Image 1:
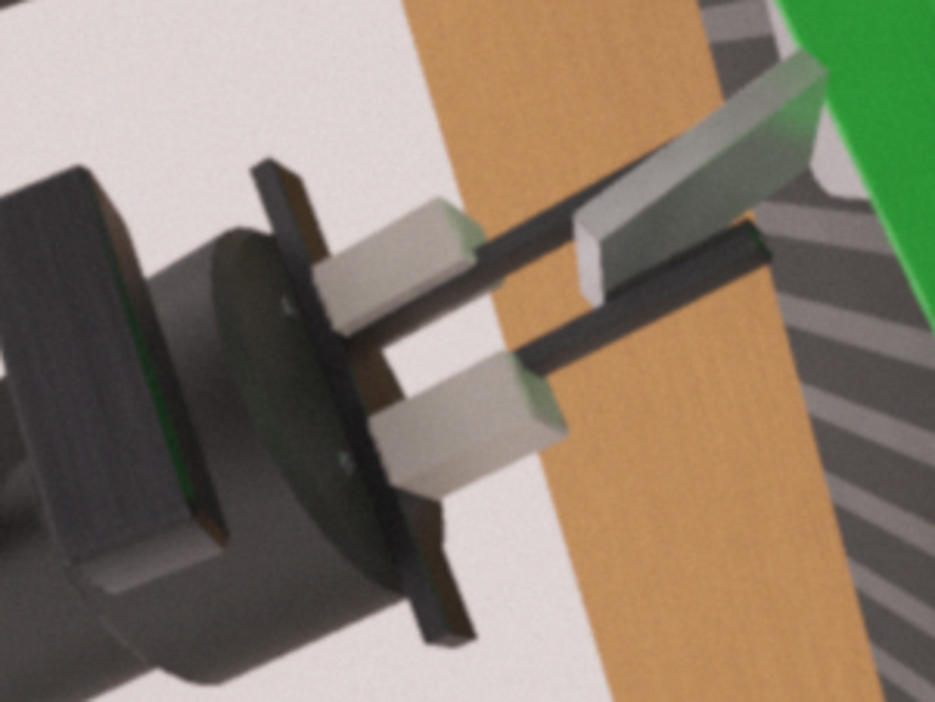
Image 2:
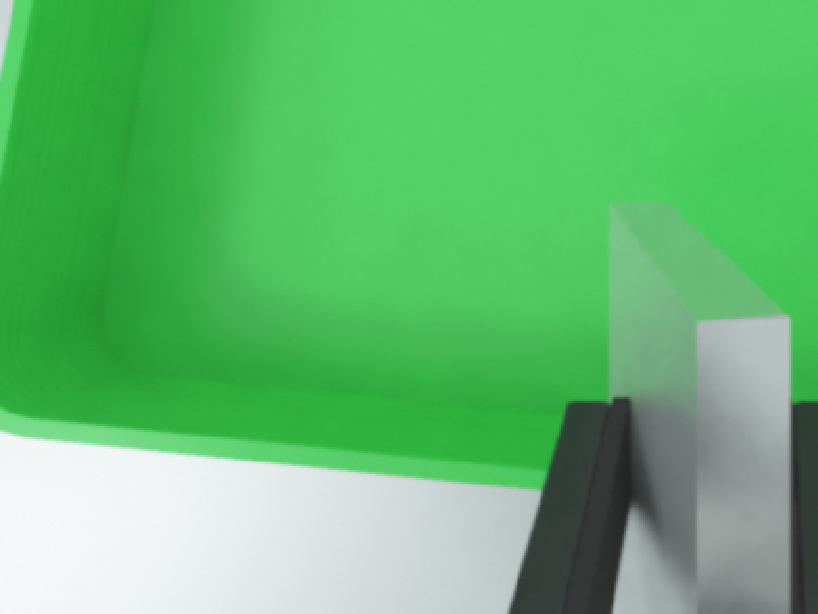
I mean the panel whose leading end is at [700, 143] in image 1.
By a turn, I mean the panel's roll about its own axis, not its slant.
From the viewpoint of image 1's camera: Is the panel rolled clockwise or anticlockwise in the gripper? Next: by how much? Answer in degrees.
16 deg anticlockwise

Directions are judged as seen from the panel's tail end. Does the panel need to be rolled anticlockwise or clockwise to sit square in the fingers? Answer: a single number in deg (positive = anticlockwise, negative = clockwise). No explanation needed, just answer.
+16
